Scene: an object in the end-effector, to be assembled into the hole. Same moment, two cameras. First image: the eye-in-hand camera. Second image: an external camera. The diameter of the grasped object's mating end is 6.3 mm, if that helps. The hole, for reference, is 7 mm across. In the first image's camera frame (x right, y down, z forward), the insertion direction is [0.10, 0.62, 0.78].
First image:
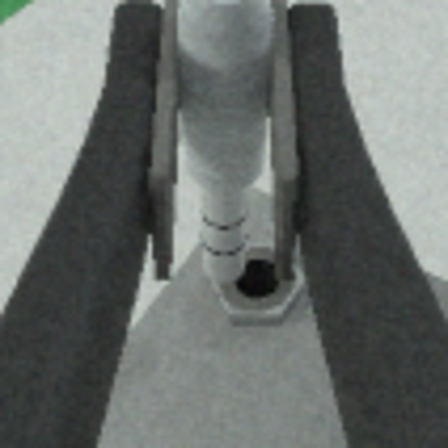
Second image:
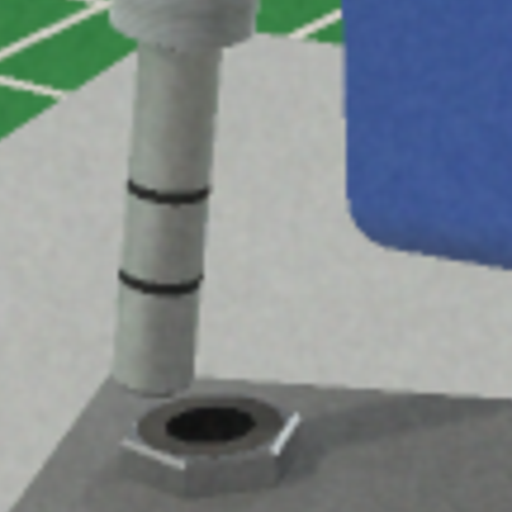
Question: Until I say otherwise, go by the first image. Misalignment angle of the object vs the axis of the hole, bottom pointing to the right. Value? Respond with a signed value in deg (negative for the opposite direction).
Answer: -7
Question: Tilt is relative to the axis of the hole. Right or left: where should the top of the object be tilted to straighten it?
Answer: left
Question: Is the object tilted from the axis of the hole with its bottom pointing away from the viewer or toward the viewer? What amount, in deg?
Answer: Away, 3 degrees
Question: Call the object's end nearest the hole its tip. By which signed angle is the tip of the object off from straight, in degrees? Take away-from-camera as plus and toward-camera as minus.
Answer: +3°
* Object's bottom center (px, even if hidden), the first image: (223,267)
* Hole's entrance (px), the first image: (257,279)
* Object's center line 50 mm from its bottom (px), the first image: (225,65)
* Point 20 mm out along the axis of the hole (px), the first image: (242,206)
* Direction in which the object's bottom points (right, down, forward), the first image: [-0.03, 0.59, 0.80]
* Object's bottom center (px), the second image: (151,386)
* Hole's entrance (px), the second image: (210,425)
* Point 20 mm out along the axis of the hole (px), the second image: (197,187)
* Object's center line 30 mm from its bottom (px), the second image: (182,23)
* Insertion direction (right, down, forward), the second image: [0.04, 0.93, 0.37]
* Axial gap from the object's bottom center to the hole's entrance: 4 mm
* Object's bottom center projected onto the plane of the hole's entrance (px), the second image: (154,436)
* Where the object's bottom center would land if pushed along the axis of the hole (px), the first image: (227,281)
